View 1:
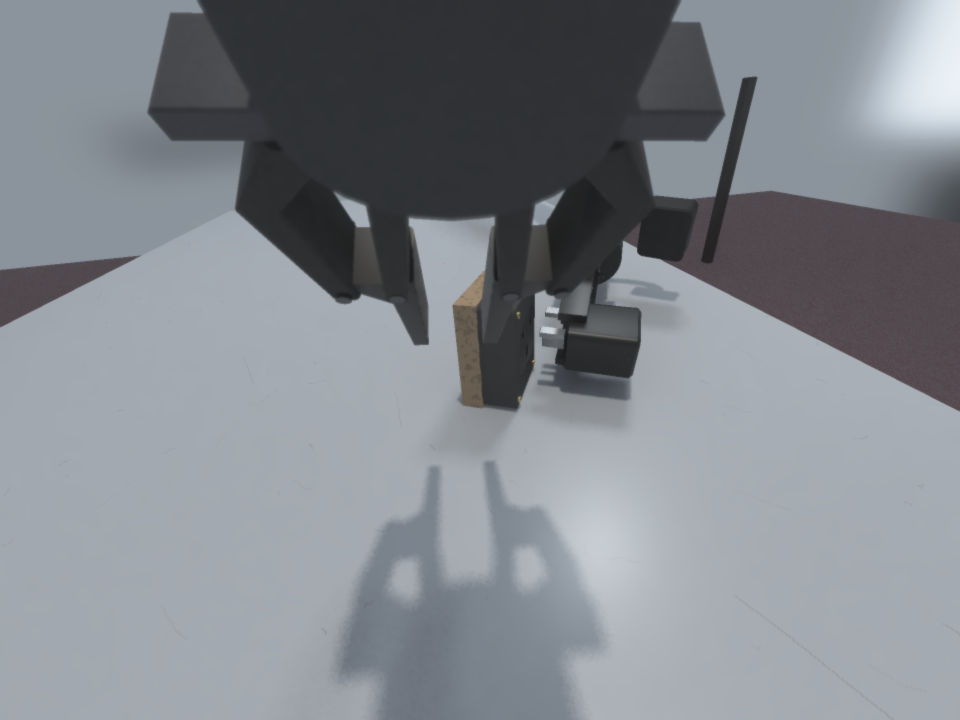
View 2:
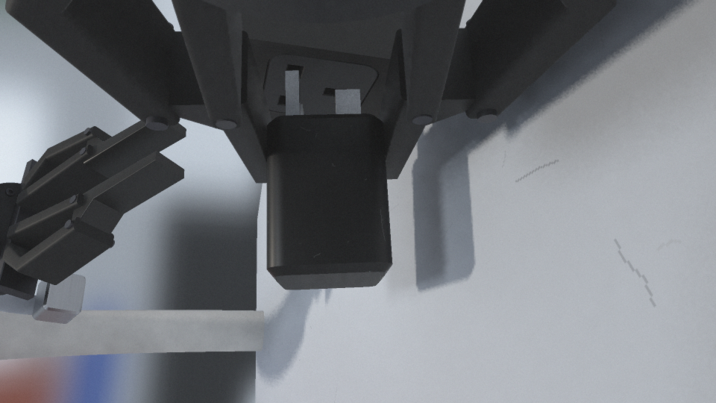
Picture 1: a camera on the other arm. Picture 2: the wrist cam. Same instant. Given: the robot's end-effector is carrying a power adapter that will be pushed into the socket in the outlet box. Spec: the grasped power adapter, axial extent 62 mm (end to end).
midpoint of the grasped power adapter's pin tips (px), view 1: (542, 332)
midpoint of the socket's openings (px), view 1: (526, 341)
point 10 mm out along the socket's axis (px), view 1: (541, 342)
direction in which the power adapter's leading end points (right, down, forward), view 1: [-0.96, -0.14, 0.26]
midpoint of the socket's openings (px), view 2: (316, 90)
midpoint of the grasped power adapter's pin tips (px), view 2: (324, 91)
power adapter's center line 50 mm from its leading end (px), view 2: (329, 241)
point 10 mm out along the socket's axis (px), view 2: (316, 116)
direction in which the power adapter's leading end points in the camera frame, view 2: [-0.05, -0.96, 0.27]
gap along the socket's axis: 8.0 mm
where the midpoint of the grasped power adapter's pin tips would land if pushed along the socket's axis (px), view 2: (324, 69)
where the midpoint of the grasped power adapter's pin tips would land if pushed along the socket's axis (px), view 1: (531, 331)
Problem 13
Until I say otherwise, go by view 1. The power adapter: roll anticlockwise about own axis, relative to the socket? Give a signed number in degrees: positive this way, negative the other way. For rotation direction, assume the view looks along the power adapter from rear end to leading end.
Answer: 12
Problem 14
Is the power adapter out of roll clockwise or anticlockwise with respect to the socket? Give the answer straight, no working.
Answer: anticlockwise
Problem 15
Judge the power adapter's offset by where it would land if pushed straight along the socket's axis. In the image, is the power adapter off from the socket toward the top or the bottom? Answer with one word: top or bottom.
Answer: top
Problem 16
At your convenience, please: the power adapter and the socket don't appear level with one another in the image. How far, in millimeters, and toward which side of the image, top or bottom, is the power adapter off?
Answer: Toward the top, 7.0 mm
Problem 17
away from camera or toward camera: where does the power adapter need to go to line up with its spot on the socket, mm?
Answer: toward camera, 13.0 mm
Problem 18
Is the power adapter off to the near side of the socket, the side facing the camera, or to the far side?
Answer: far
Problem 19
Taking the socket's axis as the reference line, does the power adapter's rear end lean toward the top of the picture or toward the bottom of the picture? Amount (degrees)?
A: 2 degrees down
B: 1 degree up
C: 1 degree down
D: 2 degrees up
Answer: A
